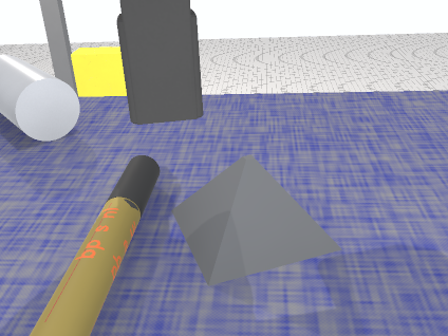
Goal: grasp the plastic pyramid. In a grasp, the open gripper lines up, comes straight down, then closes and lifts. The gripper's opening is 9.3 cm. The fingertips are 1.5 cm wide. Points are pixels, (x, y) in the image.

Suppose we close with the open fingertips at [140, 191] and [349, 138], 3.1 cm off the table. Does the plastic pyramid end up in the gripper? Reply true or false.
false
